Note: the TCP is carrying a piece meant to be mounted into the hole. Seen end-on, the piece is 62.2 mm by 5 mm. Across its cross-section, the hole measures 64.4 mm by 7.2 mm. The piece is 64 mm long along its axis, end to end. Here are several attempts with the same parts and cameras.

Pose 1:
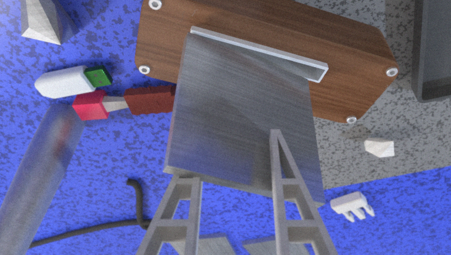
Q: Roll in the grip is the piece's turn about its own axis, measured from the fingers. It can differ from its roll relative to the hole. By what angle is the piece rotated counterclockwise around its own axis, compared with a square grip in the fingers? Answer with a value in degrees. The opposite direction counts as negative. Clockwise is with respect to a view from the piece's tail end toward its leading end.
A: -27

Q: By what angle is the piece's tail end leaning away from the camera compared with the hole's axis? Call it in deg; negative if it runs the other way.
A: +6
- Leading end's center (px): (249, 60)
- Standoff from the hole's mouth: 0.0016 m

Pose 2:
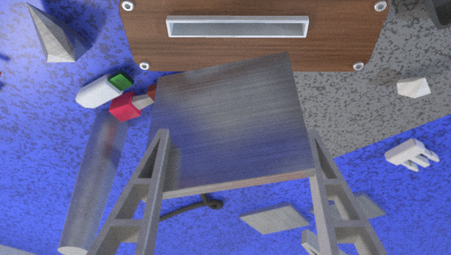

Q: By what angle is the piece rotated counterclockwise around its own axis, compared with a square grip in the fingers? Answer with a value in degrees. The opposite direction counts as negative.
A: +12

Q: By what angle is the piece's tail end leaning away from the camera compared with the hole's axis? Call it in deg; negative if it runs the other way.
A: -3
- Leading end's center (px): (222, 68)
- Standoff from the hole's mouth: 0.0161 m

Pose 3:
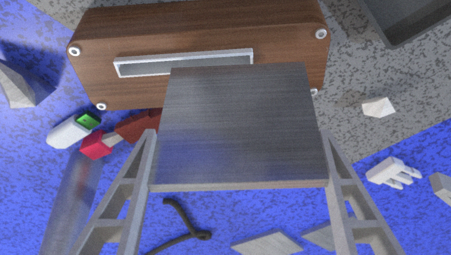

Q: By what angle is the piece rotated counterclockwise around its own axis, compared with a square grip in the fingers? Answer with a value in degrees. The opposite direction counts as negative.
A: +4

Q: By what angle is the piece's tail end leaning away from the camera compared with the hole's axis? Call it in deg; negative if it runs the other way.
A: 0
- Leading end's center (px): (237, 68)
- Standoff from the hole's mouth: 0.0057 m

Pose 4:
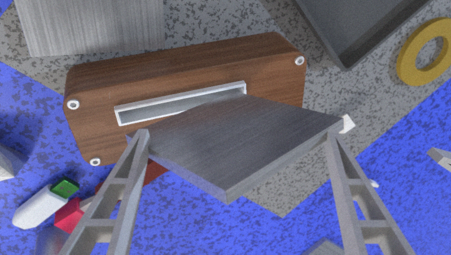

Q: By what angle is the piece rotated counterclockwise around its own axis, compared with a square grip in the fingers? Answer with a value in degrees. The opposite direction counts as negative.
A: +8

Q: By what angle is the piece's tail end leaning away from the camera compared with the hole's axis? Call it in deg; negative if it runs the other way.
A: -9
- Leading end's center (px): (186, 115)
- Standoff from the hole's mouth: 0.0133 m
